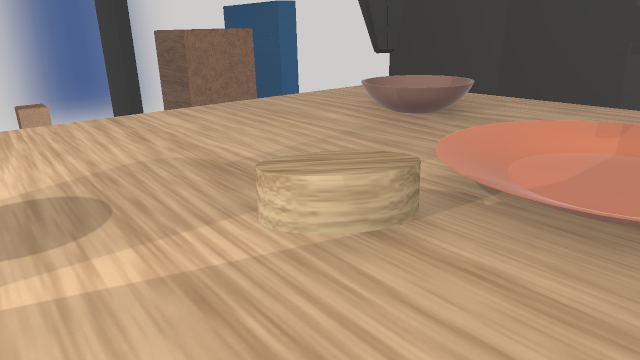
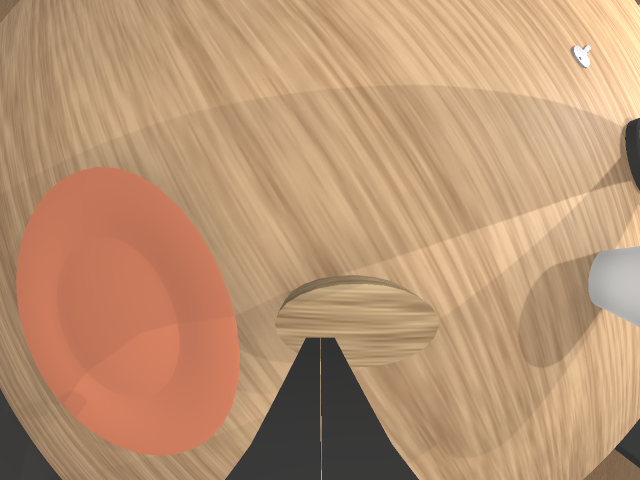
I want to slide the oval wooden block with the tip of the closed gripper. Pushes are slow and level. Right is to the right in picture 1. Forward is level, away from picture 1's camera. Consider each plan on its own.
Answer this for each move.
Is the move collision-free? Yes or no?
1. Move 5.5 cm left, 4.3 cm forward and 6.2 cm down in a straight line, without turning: Yes
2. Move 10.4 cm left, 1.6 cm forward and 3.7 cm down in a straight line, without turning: Yes
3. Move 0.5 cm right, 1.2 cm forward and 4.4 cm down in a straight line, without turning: Yes
